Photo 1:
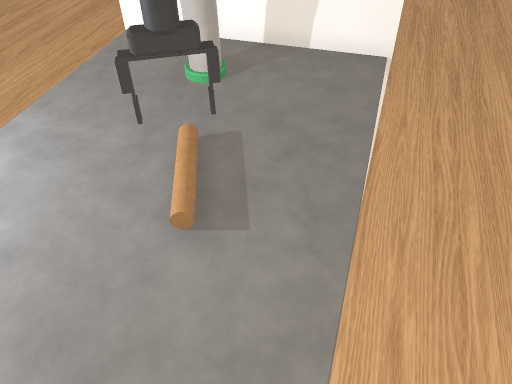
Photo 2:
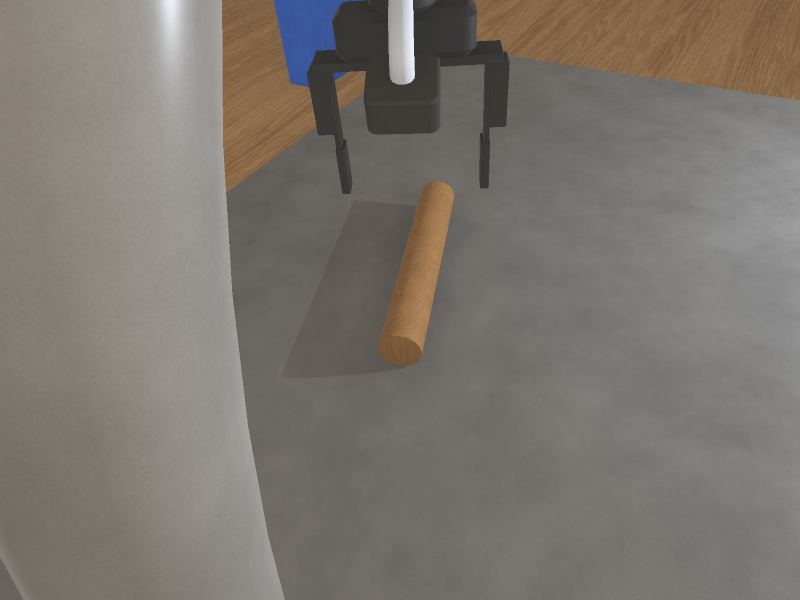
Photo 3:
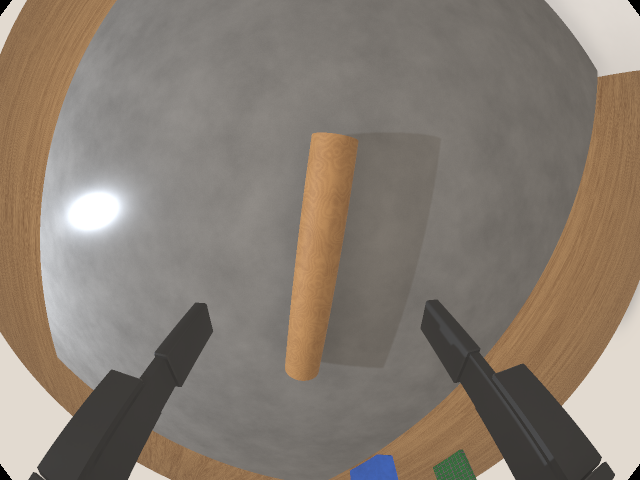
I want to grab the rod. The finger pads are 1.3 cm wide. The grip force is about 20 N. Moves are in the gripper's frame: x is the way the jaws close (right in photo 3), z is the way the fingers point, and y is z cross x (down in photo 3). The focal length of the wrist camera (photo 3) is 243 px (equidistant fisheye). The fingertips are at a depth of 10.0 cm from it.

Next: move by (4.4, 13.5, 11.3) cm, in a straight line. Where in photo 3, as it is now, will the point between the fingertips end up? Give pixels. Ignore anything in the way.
(356, 361)

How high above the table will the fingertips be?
-0.7 cm

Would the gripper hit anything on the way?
Yes

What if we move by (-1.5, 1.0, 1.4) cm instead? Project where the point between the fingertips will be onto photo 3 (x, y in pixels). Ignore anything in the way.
(285, 323)

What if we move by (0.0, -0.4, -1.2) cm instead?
(317, 329)

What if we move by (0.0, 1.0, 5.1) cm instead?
(315, 290)

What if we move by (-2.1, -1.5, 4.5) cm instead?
(278, 255)
